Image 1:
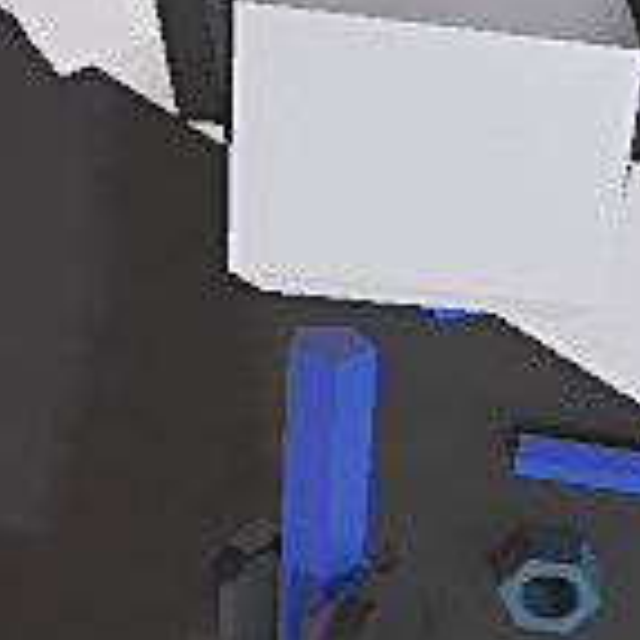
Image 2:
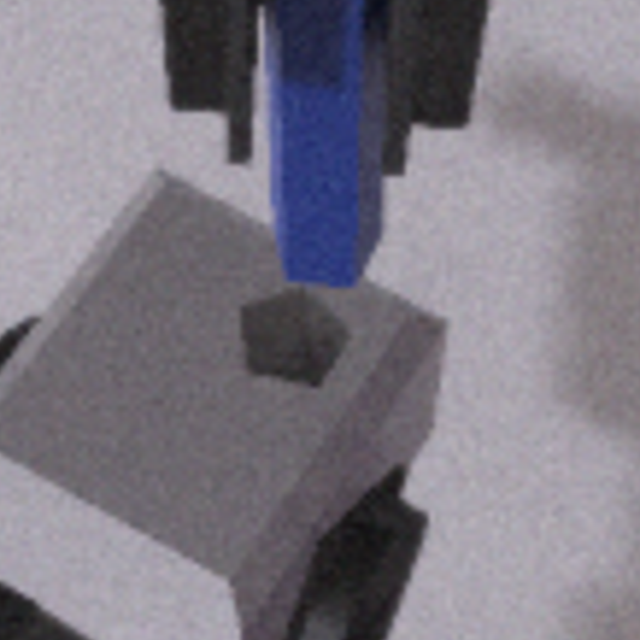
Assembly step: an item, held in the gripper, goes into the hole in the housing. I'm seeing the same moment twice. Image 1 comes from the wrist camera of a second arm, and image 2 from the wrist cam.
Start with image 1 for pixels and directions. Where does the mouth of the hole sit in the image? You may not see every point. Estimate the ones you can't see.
[365, 201]

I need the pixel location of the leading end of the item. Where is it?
[330, 342]

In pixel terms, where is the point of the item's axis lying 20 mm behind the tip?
[320, 548]

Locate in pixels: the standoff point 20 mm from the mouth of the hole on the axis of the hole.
[348, 428]

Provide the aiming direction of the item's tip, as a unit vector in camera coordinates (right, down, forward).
[0.12, -0.85, -0.52]

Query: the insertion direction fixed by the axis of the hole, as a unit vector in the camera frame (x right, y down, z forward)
[0.14, -0.84, -0.53]

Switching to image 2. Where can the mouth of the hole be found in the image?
[293, 335]

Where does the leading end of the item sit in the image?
[325, 244]

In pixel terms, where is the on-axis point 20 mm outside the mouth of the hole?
[293, 171]

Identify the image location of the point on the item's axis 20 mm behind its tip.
[325, 48]

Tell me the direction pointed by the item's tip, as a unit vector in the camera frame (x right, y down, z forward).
[-0.07, 0.36, 0.93]

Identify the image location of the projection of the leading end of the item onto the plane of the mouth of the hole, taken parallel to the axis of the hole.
[322, 341]

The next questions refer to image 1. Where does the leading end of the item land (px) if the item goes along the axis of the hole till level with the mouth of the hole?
[340, 195]

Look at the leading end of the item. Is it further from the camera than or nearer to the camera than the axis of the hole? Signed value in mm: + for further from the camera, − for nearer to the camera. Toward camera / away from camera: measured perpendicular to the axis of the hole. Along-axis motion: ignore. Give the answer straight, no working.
1

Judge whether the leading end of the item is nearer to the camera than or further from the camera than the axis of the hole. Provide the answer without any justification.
Further

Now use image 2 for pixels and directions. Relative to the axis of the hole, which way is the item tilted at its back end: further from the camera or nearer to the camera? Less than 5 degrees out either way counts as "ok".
ok
